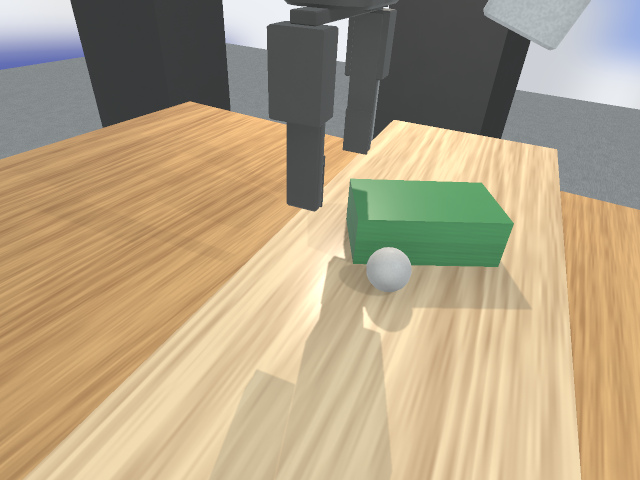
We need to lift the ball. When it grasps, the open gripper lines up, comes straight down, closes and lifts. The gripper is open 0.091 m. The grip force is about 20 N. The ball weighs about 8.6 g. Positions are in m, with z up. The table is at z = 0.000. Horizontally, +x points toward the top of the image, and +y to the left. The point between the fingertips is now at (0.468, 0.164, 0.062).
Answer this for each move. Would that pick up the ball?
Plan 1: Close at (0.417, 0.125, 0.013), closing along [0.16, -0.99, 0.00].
Yes.
